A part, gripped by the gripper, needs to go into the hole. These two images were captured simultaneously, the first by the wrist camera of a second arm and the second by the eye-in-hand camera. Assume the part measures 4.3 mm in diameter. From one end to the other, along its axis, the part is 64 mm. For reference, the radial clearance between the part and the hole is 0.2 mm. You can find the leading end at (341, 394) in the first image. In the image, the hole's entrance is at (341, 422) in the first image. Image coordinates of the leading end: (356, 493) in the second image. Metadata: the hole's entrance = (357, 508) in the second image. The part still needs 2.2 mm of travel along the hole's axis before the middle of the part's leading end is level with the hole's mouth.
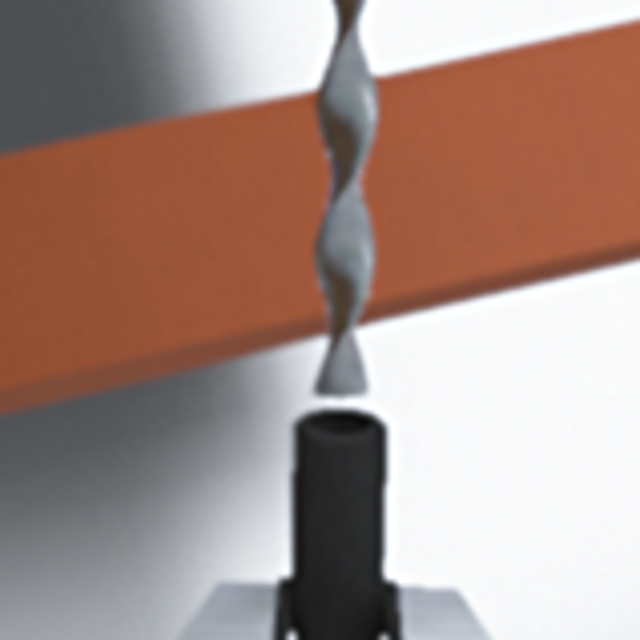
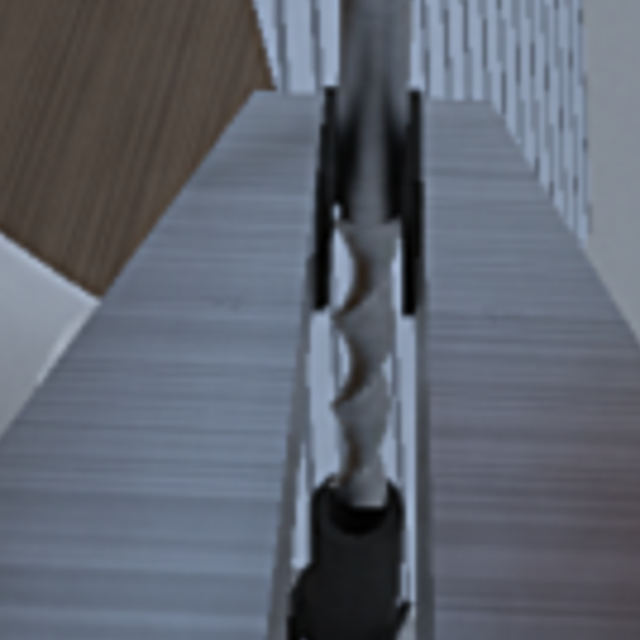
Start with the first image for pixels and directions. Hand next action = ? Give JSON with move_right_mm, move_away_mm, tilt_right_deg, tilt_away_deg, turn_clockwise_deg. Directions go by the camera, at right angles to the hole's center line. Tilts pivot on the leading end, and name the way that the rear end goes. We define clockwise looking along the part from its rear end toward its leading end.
{"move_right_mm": 0.0, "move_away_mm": 0.1, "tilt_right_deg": 0, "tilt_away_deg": 0, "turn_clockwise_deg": 0}

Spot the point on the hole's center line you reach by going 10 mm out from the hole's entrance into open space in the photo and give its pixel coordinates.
(343, 291)

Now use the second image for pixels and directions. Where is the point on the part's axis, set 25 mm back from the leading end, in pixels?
(364, 296)

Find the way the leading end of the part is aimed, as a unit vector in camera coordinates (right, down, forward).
[-0.02, 0.68, 0.73]

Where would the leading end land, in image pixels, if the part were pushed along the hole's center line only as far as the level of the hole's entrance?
(355, 509)

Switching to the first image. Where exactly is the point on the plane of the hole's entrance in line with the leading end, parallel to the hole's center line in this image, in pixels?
(340, 423)
